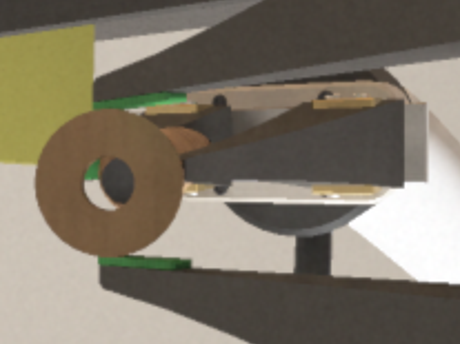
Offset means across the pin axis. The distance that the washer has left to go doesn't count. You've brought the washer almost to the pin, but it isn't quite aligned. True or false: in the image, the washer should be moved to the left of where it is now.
False
